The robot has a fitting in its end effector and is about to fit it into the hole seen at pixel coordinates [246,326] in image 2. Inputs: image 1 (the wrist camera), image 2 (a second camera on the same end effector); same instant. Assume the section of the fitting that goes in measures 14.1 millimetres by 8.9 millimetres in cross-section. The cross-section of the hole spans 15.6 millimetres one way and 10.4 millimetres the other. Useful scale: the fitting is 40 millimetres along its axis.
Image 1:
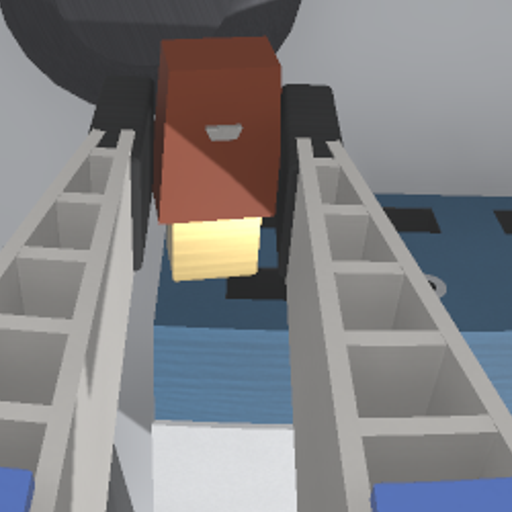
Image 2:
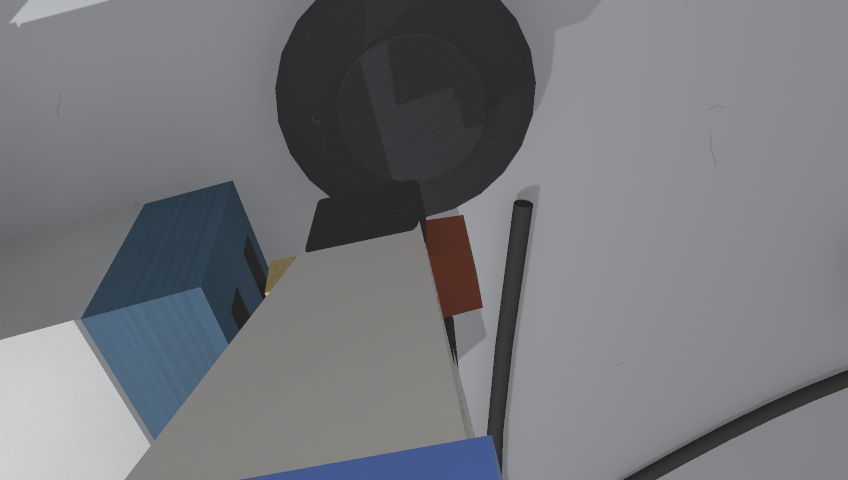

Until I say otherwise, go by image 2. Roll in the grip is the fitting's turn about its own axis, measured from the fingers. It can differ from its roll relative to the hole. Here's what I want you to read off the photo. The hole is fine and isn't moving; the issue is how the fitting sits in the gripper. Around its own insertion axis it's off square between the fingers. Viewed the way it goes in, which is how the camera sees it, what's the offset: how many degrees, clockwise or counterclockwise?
10.9 degrees counterclockwise
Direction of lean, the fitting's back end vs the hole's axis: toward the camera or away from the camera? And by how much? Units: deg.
toward, 5.9°
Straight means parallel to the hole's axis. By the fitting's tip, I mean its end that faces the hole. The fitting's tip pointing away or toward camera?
away
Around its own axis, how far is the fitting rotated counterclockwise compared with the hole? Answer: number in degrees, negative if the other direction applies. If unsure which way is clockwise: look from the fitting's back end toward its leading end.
+10.9
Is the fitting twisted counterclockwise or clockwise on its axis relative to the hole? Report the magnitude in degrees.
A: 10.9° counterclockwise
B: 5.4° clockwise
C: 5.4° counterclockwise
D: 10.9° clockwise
A
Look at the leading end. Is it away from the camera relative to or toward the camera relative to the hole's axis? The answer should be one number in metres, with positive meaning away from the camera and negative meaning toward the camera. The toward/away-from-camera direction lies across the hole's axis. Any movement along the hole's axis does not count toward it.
-0.015
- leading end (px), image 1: (210, 261)
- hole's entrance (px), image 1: (267, 283)
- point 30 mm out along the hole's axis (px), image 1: (279, 142)
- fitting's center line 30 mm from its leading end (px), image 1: (217, 111)
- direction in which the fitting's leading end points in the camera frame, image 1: [-0.07, 0.87, 0.50]
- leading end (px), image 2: (279, 301)
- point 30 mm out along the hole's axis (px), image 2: (375, 292)
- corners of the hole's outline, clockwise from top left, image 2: (236, 286), (260, 339), (256, 367), (231, 312)
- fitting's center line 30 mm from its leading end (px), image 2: (424, 271)
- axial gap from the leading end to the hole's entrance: 0.012 m
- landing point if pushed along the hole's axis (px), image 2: (221, 316)
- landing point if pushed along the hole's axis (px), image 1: (208, 316)
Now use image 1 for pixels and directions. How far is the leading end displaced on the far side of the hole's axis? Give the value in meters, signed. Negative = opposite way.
-0.012
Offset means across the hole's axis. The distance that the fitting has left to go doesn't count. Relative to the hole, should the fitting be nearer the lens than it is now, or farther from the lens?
Farther
